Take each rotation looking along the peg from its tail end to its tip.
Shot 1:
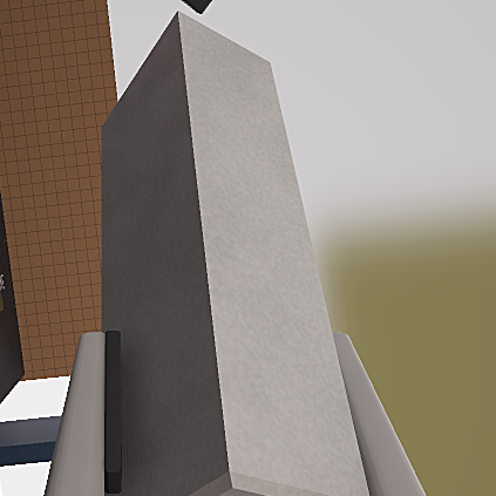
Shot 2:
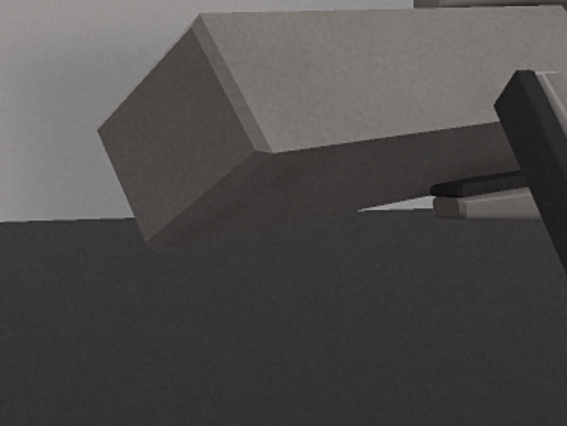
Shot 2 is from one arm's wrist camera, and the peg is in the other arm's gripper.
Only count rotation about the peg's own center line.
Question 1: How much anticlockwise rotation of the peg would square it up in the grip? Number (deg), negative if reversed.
+29

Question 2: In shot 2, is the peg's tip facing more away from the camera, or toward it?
toward
